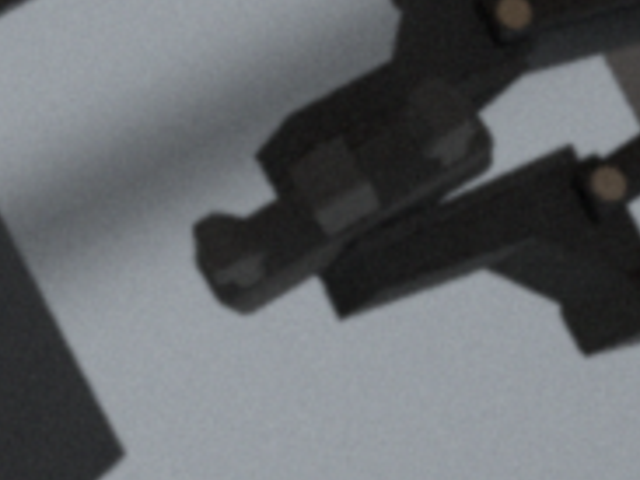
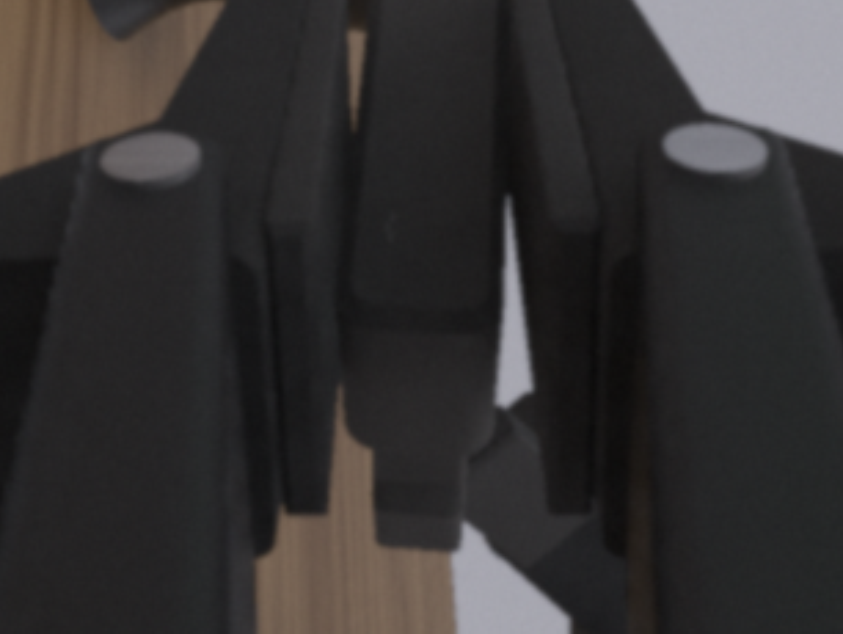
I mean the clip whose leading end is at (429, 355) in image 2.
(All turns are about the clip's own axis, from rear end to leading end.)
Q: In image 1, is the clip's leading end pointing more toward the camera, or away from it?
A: Toward

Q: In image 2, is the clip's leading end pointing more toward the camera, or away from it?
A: Away

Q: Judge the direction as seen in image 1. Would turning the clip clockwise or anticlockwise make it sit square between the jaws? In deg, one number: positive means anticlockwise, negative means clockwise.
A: -4.1
